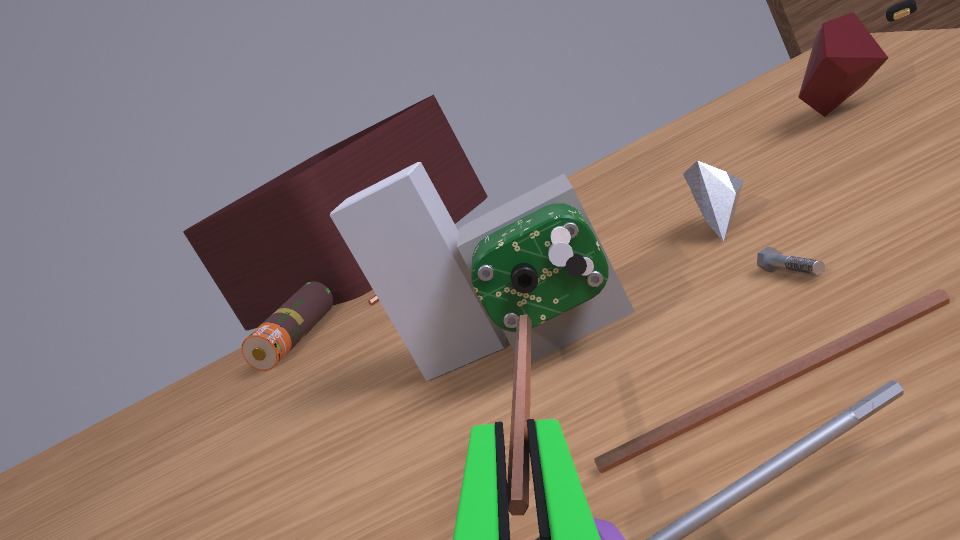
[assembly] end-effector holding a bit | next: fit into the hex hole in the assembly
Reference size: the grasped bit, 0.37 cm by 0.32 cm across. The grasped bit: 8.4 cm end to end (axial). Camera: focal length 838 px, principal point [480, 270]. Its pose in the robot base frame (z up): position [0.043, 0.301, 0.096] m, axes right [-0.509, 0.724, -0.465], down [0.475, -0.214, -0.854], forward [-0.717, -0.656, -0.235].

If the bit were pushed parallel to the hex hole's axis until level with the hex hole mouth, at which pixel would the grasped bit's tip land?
[519, 292]
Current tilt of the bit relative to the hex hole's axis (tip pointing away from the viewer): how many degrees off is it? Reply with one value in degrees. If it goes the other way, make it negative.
-1
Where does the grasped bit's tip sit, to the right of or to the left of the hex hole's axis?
Left
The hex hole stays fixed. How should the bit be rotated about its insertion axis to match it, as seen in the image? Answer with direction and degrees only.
counterclockwise 22 degrees
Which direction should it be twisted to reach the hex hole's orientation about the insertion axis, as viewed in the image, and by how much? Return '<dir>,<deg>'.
counterclockwise,22
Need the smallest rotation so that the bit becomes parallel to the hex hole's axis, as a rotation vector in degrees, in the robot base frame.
[0, 0, 4]
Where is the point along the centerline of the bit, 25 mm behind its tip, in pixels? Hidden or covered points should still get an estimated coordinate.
[522, 359]
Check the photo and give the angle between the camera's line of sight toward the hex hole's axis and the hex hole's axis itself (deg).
16
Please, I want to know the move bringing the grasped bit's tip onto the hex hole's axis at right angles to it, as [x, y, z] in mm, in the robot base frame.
[-1.6, 2.3, 2.4]
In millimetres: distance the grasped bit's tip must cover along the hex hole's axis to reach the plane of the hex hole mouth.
24.3 mm
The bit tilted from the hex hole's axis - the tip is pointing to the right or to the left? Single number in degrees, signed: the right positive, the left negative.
4
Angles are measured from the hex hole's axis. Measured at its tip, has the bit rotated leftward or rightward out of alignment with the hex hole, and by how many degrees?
Rightward, 4°
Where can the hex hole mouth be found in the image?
[524, 280]
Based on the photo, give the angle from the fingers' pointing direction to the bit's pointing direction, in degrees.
4
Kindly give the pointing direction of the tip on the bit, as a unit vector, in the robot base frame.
[-0.86, -0.52, 0.00]
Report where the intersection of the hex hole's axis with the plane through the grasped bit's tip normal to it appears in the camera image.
[529, 307]
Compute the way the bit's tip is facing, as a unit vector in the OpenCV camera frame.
[0.06, -0.30, 0.95]
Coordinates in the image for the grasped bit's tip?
[524, 320]
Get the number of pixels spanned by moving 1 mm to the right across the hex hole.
3.6
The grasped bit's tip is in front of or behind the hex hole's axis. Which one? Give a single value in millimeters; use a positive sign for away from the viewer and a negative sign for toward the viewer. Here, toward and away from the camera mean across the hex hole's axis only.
3.1
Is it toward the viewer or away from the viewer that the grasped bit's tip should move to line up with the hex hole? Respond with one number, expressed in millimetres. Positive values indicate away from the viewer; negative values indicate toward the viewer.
-3.1
